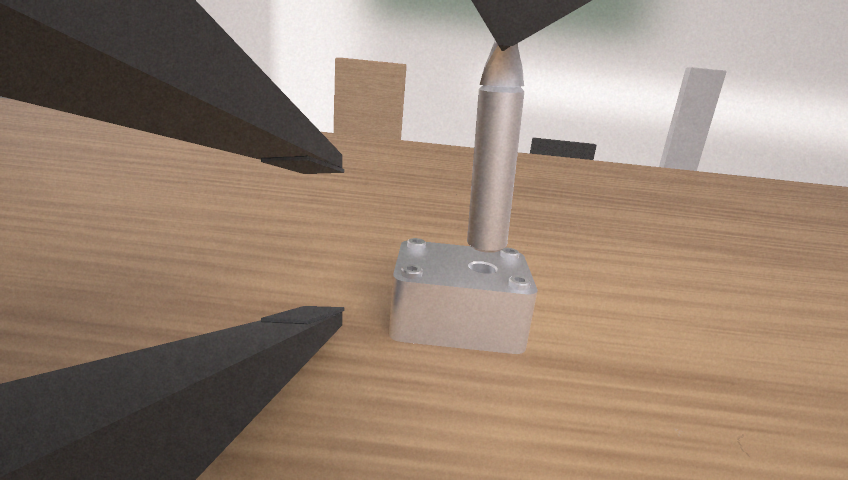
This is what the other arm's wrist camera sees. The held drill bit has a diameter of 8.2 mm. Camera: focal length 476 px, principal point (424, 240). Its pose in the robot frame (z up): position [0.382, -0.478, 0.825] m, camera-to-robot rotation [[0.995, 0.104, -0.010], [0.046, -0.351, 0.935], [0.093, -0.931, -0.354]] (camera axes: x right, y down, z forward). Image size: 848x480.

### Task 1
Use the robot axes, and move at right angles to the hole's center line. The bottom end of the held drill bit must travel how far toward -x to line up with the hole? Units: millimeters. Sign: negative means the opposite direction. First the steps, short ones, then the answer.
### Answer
Move to the right ≈ -0.1 mm, along [0.99, -0.13, 0.00]
Move further from the camera ≈ 52.7 mm, along [0.13, 0.99, 0.00]
x: -0.1 × 0.99 + 52.7 × 0.13 = 6.8 mm
Final answer: -6.8
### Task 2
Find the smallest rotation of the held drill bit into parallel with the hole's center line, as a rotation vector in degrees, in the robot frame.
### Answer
[-3, 3, 0]
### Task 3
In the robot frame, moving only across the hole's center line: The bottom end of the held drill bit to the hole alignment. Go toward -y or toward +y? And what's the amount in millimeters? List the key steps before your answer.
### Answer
Move to the right ≈ -0.1 mm, along [0.99, -0.13, 0.00]
Move further from the camera ≈ 52.7 mm, along [0.13, 0.99, 0.00]
y: -0.1 × -0.13 + 52.7 × 0.99 = 52.2 mm
Final answer: 52.2 mm +y
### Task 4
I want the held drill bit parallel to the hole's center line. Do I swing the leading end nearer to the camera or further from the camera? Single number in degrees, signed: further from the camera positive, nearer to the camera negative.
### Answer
-3
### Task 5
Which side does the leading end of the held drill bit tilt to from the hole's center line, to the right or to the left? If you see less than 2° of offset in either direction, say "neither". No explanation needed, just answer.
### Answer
Right
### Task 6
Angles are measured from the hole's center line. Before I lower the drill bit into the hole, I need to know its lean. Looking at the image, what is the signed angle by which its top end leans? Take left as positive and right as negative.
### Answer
3°
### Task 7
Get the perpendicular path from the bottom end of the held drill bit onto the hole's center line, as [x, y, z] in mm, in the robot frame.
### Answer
[6.6, 52.3, 0.0]
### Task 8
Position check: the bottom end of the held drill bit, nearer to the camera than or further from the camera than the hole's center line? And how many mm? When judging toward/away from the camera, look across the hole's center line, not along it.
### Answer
52.7 mm nearer
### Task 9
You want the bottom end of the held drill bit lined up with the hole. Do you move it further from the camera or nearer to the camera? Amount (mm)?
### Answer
52.7 mm further
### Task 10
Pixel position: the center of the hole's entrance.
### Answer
(482, 267)
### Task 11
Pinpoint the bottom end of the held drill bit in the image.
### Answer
(486, 245)
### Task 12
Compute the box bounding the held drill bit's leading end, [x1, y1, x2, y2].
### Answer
[470, 239, 502, 252]
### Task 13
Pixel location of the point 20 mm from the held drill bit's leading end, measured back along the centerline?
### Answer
(495, 148)
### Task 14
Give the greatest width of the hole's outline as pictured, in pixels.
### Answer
26
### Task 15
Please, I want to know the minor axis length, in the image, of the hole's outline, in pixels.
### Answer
10
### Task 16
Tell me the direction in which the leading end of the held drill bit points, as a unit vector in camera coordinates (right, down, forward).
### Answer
[-0.04, 0.92, 0.39]
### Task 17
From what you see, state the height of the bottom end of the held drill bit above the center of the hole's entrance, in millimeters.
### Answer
27.3
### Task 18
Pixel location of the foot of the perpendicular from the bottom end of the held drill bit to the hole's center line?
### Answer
(495, 186)
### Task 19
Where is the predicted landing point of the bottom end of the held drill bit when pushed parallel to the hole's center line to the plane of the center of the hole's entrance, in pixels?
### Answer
(469, 358)
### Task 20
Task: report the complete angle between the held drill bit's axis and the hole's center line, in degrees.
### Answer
4
